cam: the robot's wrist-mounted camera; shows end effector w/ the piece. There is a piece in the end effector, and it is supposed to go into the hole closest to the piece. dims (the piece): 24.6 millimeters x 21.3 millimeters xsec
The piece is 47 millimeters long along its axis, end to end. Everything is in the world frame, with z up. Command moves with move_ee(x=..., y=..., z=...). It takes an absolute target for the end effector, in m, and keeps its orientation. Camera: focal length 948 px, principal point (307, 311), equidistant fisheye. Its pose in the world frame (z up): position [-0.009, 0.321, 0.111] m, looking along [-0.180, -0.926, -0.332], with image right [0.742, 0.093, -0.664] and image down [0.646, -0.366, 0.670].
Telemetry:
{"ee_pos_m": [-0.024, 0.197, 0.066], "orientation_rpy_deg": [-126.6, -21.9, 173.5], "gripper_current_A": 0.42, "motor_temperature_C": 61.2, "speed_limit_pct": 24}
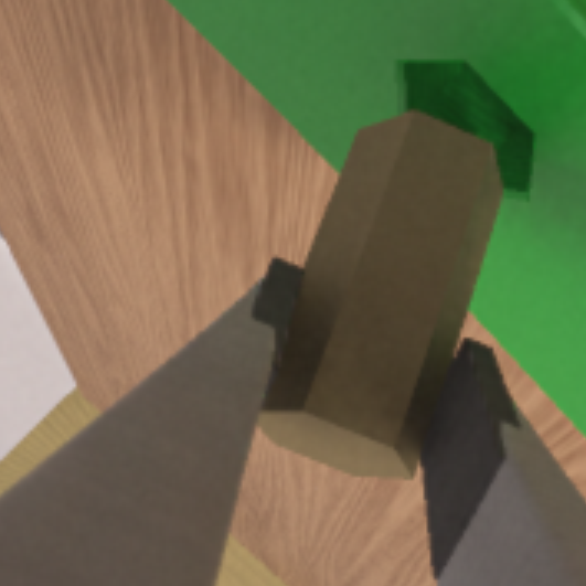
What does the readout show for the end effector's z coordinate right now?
0.066 m
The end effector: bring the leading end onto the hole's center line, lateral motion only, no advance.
move_ee(x=-0.024, y=0.197, z=0.066)
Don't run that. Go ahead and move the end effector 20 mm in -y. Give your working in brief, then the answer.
Now at [-0.024, 0.197, 0.066]
Move by [0.000, -0.020, 0.000]
x: -0.024 + 0.000 = -0.024
y: 0.197 - 0.020 = 0.177
z: 0.066 + 0.000 = 0.066
Answer: move_ee(x=-0.024, y=0.177, z=0.066)
